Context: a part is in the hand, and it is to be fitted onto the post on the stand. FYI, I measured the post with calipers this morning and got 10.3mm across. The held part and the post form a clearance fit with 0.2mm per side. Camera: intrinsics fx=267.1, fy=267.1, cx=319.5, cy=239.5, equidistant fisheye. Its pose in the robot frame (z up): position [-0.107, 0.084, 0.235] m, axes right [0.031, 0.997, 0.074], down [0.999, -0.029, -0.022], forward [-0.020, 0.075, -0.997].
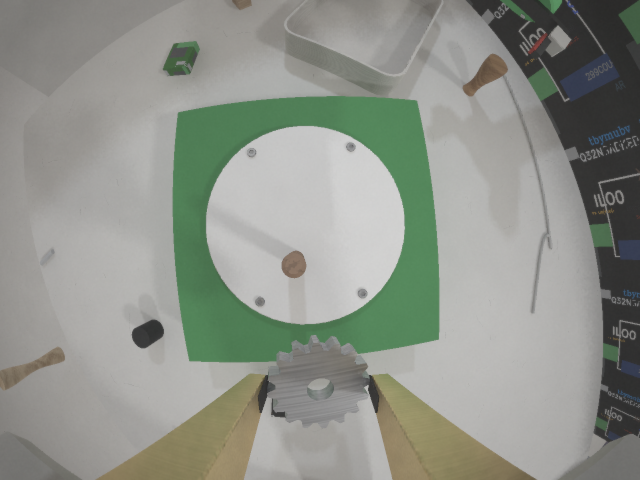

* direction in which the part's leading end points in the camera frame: [-0.15, 0.00, 0.99]
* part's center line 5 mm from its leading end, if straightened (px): [318, 385]

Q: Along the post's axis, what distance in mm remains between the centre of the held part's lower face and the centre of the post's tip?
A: Unclear when looking along the axis: roughly 1 to 12 mm. A look from the side would settle it.
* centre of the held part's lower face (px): [317, 379]

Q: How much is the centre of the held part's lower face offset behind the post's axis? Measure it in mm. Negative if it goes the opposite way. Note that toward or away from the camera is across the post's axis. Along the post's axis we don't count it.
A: +49

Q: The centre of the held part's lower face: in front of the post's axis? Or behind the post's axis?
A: behind

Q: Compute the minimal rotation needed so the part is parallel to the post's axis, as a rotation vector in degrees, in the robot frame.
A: [4, -2, 0]
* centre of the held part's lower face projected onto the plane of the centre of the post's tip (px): [316, 374]

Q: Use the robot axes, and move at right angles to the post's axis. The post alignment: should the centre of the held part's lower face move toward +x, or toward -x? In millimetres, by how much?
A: -x, 48 mm

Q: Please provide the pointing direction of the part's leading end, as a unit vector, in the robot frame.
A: [-0.03, -0.07, -1.00]
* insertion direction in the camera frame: [-0.07, 0.02, 1.00]
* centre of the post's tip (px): [293, 266]
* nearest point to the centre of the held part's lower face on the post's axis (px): [293, 267]
